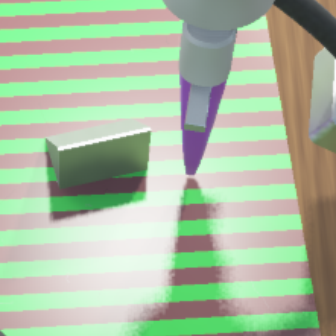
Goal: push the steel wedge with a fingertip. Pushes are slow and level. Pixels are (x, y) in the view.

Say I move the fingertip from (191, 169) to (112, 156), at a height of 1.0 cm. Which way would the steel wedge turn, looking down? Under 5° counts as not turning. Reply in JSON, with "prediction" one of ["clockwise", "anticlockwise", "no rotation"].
{"prediction": "no rotation"}
